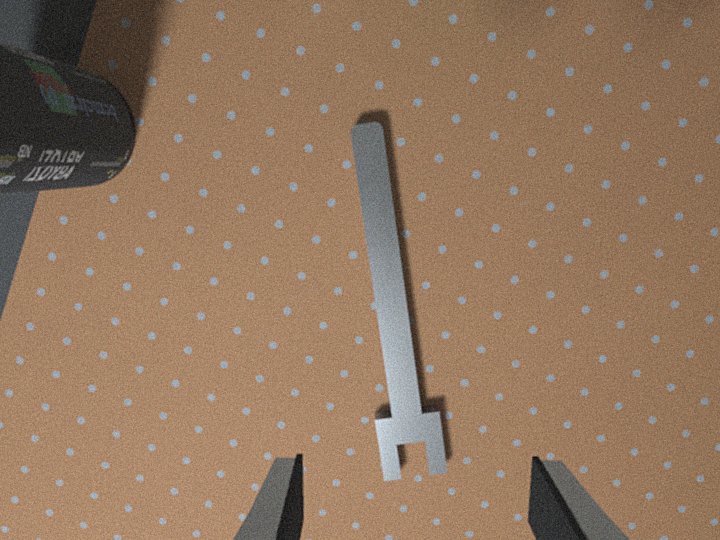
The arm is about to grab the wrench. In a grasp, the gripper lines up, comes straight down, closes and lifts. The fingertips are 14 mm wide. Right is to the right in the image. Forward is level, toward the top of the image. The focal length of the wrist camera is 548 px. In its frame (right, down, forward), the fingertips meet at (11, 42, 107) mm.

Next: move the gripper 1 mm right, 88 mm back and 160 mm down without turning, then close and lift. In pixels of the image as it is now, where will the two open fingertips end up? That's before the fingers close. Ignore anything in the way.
(344, 460) and (430, 461)

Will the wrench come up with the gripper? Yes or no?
No

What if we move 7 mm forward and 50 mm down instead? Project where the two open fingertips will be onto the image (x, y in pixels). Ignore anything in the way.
(323, 362) and (479, 363)

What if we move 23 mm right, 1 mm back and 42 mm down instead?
(406, 401) and (569, 402)

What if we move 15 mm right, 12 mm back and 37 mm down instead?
(378, 449) and (544, 451)
